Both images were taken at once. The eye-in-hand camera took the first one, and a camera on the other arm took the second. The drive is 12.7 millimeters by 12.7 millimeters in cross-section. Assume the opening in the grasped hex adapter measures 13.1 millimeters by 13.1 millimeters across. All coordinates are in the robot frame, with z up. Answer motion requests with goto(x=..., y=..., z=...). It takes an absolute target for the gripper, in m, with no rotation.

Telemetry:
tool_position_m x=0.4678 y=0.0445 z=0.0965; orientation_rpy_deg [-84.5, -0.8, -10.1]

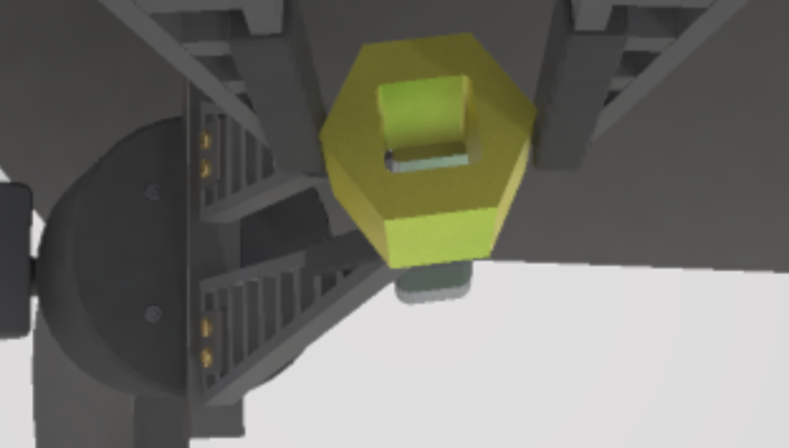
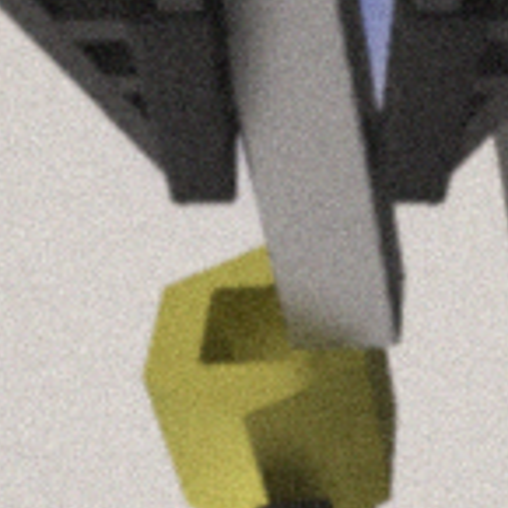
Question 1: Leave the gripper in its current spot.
goto(x=0.4678, y=0.0445, z=0.0965)
